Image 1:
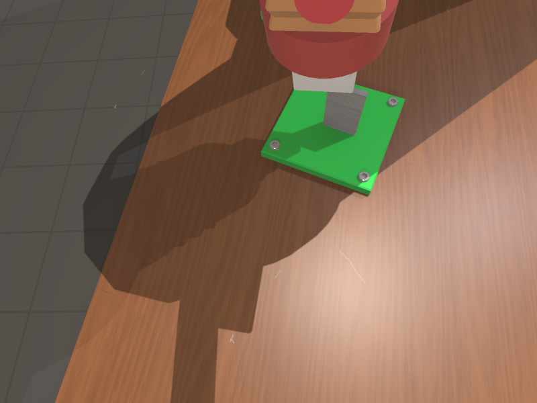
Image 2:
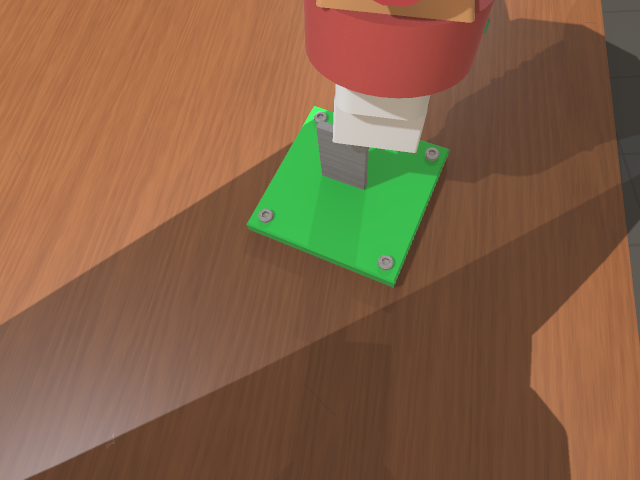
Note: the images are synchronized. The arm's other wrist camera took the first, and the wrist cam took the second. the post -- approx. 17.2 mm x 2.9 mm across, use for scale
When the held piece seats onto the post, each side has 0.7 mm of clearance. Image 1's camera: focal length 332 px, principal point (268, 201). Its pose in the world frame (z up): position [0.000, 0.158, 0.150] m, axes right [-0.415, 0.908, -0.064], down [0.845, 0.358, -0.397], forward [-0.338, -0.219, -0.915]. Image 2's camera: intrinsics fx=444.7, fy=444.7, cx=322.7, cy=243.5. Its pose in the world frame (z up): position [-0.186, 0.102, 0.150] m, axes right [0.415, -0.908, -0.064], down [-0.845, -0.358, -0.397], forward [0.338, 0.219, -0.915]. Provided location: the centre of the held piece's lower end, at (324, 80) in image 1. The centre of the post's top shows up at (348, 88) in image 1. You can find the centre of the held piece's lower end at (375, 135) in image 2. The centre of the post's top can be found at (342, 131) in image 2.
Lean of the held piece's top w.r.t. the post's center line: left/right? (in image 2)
Right
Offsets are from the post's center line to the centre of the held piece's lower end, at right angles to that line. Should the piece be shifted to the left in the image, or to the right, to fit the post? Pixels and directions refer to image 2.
It should be shifted to the left.
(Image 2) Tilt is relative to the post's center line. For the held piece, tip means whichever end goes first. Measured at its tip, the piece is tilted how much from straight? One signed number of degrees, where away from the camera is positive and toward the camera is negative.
-9°
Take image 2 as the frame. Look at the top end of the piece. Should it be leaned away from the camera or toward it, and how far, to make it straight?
Toward the camera, 9 degrees
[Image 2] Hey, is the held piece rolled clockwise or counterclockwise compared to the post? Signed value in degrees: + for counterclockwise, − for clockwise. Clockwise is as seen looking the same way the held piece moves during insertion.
15
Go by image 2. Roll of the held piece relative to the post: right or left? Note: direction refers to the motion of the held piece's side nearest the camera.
Right
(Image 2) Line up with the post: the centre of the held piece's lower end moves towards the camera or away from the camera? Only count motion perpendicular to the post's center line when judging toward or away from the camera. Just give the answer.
Away
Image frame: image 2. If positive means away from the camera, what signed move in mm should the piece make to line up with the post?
+3 mm
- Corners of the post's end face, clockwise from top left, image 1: (330, 80), (368, 91), (366, 96), (328, 85)
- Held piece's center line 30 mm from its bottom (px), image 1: (326, 29)
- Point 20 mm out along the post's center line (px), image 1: (356, 51)
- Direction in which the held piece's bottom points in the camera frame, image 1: [0.14, 0.24, 0.96]
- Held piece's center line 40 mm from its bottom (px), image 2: (394, 7)
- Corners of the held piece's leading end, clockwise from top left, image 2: (337, 117), (418, 127), (416, 154), (332, 143)
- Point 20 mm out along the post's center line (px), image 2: (340, 86)
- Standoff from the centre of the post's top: 2 mm
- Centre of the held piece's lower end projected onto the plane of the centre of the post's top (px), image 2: (375, 139)
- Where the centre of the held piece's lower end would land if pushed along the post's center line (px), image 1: (323, 83)
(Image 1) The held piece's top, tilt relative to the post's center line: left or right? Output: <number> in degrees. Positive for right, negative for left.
-2
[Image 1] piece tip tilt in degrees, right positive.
2
